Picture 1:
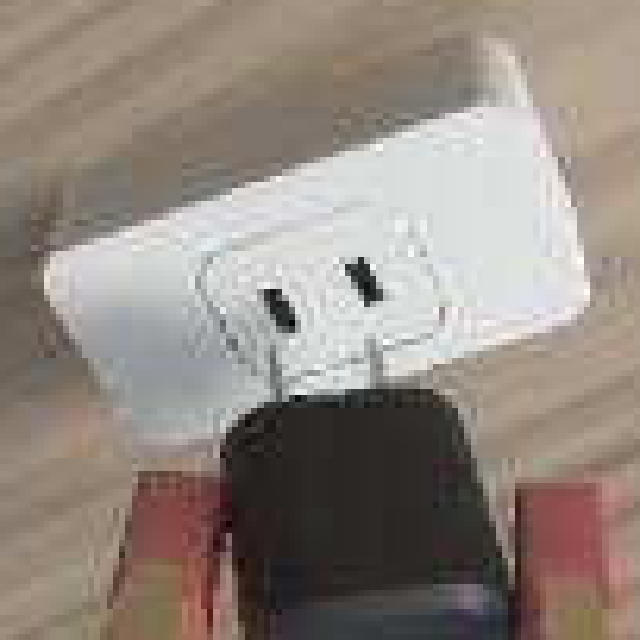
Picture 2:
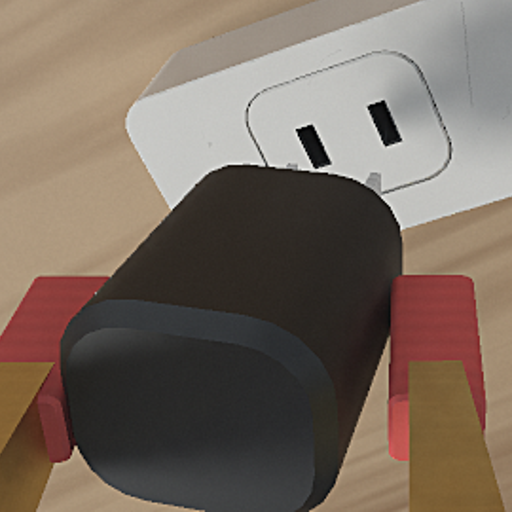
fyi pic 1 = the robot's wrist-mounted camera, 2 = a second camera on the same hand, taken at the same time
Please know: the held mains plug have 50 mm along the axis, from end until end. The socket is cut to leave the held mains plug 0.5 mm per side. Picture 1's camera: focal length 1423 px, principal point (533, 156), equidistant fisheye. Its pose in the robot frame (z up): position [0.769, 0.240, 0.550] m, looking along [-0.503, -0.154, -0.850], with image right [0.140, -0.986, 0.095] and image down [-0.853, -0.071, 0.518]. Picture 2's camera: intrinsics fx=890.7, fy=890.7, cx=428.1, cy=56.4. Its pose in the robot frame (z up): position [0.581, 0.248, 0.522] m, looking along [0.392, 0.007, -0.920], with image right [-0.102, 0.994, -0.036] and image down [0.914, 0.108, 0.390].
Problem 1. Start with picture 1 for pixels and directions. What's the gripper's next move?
Tilt the held mains plug's back end 9° to the left and 3° nearer to the camera, pivoting on its leading end. Roll it 22° anticlockwise, as seen from its back end. Move the held mains plug 0.9 mm further from the camera. Then push it straight in.
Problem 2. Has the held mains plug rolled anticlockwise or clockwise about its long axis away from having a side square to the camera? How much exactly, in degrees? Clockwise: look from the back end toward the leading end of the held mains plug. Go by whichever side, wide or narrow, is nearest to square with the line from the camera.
clockwise, 6°
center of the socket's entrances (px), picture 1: (322, 296)
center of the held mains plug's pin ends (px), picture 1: (322, 359)
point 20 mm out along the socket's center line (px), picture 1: (318, 391)
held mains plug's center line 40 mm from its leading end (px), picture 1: (372, 602)
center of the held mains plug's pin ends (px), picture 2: (335, 186)
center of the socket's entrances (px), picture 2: (349, 135)
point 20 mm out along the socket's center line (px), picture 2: (332, 201)
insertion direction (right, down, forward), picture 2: [0.04, -0.39, 0.92]
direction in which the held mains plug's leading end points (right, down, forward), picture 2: [0.19, -0.33, 0.93]
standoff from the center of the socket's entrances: 14.5 mm
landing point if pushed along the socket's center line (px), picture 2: (346, 139)
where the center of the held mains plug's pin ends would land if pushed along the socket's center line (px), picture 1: (324, 291)
